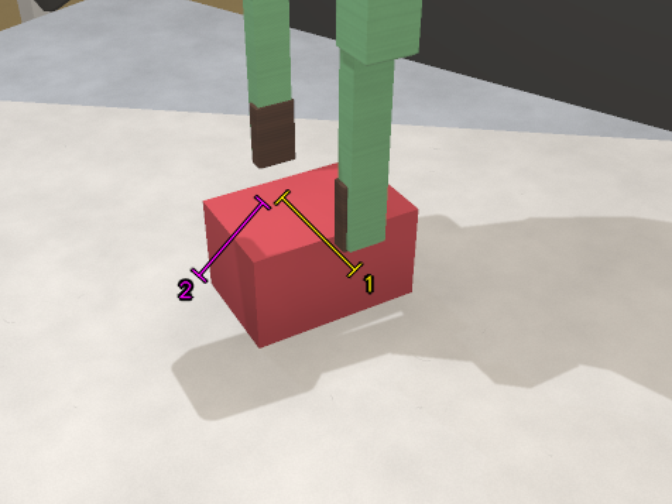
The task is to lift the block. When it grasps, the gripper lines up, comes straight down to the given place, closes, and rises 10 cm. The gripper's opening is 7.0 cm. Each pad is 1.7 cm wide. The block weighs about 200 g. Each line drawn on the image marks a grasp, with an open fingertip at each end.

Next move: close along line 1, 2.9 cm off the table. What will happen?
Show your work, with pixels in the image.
Open fingertips: (282, 197) and (354, 269)
Way in: clear.
The fingers overlap it by 1.9 cm from their tips.
Width at the pads: 5.4 cm
Once gripped, the pads press on it head-on.
Weight: about 200 g
Center of mass: (310, 247), 0.6 cm horizontally from the middle of where it's gripped
The pads can hold that.
Answer: It's held firmly, and lifts cleanly.
